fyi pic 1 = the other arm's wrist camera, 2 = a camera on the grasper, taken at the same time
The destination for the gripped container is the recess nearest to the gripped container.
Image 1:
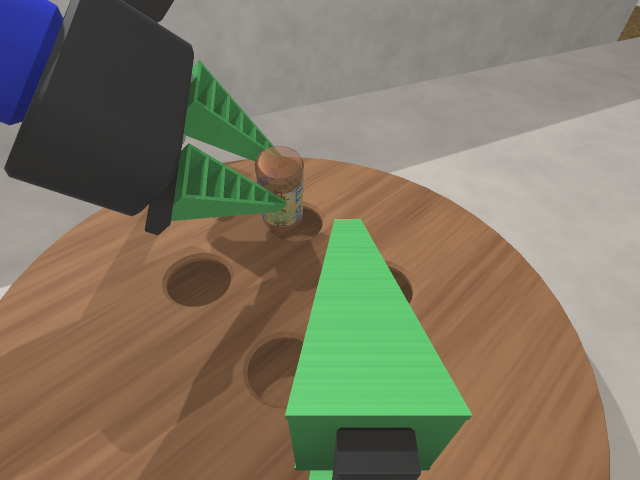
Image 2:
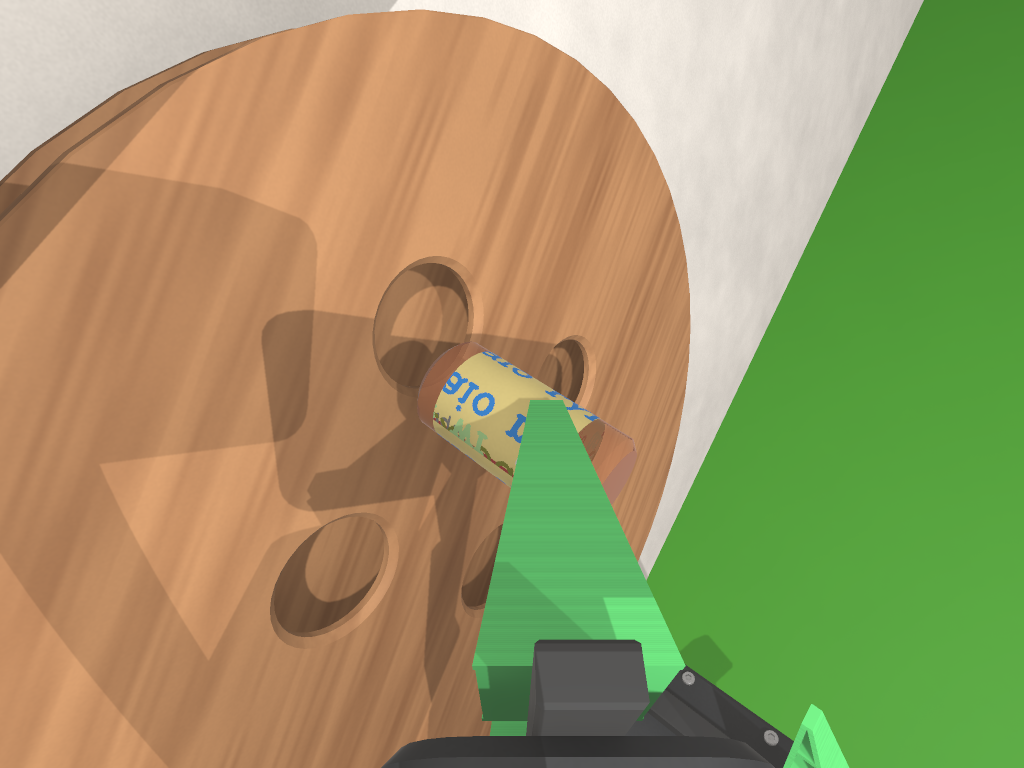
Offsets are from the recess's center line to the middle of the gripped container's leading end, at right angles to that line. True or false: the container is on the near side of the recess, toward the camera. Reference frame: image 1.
True
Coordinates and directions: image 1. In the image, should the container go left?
No
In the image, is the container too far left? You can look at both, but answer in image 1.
Yes
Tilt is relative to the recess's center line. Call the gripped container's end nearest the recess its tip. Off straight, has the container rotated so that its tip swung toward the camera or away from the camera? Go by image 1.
Away from the camera
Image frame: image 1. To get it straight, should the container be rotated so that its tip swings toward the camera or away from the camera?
Toward the camera
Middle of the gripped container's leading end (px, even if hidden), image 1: (282, 215)
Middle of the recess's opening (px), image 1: (295, 220)
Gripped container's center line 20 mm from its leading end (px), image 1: (281, 196)
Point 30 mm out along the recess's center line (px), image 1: (296, 181)
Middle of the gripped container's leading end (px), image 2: (447, 380)
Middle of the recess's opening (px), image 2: (433, 328)
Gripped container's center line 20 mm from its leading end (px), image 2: (507, 421)
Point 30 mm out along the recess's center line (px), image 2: (518, 355)
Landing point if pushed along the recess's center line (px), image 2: (419, 369)
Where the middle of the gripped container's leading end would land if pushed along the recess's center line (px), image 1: (282, 228)
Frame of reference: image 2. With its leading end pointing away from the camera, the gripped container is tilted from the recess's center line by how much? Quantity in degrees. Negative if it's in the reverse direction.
-12
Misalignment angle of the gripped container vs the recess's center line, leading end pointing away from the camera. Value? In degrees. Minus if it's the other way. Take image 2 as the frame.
-12
